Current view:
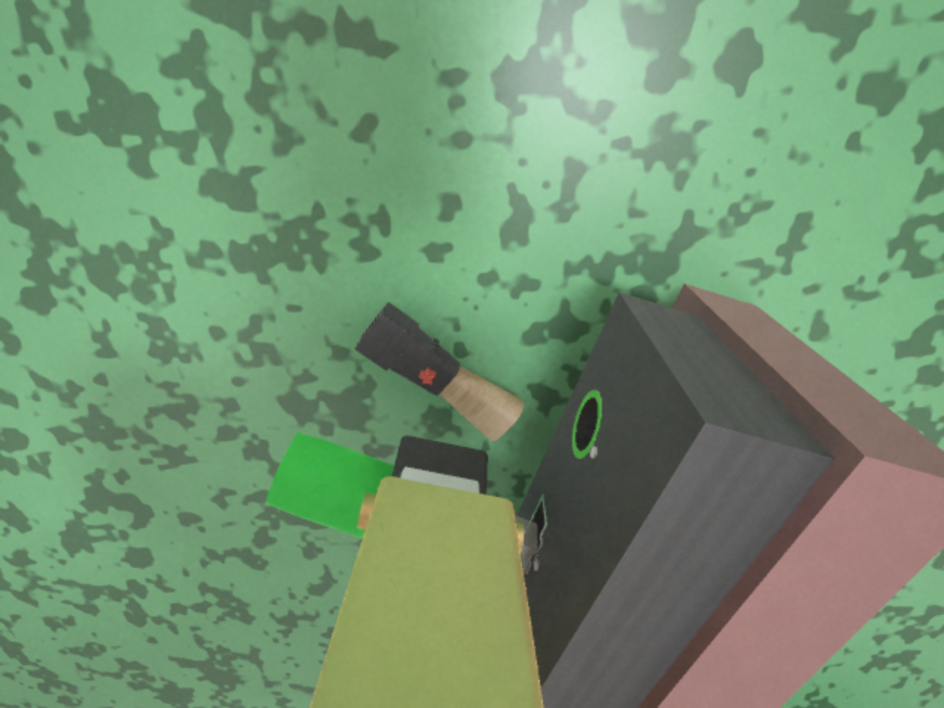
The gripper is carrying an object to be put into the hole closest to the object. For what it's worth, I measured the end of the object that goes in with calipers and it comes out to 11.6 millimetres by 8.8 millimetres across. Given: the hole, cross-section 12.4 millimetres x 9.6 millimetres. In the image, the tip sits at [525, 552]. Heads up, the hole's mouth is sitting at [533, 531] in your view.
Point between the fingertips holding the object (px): [430, 502]
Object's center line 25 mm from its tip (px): [416, 514]
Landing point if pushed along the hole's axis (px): [529, 553]
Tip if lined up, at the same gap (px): [529, 530]
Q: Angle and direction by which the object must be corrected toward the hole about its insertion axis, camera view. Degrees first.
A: 5° counterclockwise
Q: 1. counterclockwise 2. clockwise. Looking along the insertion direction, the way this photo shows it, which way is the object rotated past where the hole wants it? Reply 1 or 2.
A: 2
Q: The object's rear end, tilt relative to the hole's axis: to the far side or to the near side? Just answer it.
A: Near side
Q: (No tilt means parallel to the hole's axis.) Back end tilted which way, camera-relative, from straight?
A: Toward the camera.
